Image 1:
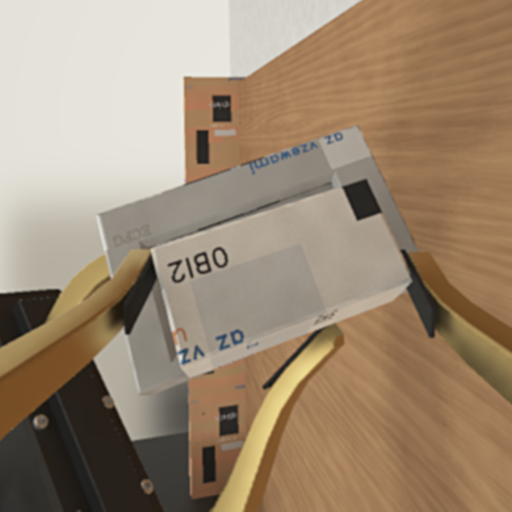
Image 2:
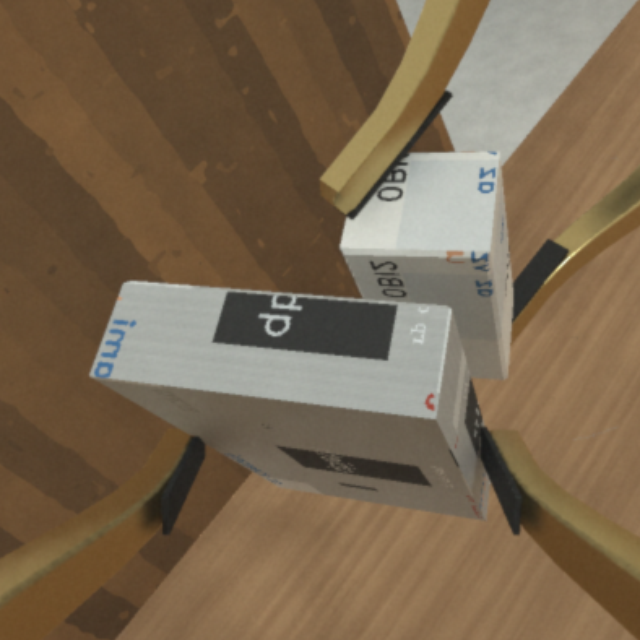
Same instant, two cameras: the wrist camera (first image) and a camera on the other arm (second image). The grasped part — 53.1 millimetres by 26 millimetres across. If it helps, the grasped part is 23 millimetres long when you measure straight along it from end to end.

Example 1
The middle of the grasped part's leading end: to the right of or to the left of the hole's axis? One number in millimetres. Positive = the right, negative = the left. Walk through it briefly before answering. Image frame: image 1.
Leading end at (277, 287), hole at (259, 260)
Gap along the axis ≈ 13.8 mm
Pushed straight in, it lands at (277, 296)
Its miss has a component of 18.0 px to the right
Scale that way ≈ 3.55 px/mm
Offset = 18.0 / 3.55 = 5.1 mm
Final answer: 5.1

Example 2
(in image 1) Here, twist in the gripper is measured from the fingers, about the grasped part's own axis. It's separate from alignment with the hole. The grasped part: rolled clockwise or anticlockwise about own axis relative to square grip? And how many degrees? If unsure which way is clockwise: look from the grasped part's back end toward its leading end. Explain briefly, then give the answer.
Across its leading end, its midline runs from (179, 322) to (367, 255)
Square in the fingers, that would run from (176, 285) to (376, 290)
So it's rolled about 21° anticlockwise
Final answer: 21 degrees anticlockwise

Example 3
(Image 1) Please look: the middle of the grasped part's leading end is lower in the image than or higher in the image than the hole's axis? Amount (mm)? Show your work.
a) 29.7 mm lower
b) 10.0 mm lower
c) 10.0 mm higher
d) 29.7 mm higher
Leading end at (277, 287), hole at (259, 260)
Gap along the axis ≈ 13.8 mm
Pushed straight in, it lands at (277, 296)
Its miss has a component of 36.1 px toward the bottom of the picture
Scale that way ≈ 3.62 px/mm
Offset = 36.1 / 3.62 = 10.0 mm
Final answer: b

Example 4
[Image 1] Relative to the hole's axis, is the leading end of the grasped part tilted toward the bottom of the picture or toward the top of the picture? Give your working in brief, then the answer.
Leading end at (277, 287)
20 mm back along its center line: (281, 266)
If it were straight, that would be at (276, 271)
The difference has a component of 4.8 px toward the top of the picture
At about 4.51 px/mm, that's 4.8 / 4.51 = 1.1 mm
Its back end leans asin(1.1 / 20) = 3° that way, so its leading end points toward the bottom of the picture
Final answer: down

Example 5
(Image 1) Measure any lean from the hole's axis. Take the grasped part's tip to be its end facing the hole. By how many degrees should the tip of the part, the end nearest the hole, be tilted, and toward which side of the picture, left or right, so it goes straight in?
3° to the right

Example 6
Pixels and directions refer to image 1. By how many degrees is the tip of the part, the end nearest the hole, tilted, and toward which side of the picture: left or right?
3° to the left
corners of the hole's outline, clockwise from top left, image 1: (147, 245), (331, 179), (374, 275), (176, 353)
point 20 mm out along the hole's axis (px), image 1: (257, 242)
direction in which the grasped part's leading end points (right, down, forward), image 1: [-0.06, 0.49, 0.87]
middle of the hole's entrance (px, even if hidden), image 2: (366, 383)
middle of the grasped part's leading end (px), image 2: (434, 325)
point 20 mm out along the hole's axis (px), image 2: (384, 290)
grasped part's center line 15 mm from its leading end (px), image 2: (442, 261)
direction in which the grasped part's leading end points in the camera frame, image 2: [-0.17, 0.85, -0.49]
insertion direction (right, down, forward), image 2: [-0.18, 0.89, -0.43]
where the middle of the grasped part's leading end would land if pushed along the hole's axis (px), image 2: (424, 391)

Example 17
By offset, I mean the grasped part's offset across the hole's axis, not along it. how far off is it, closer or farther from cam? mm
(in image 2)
closer, 1.4 mm

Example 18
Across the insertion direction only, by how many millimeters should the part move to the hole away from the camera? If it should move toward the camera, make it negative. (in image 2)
+1.4 mm
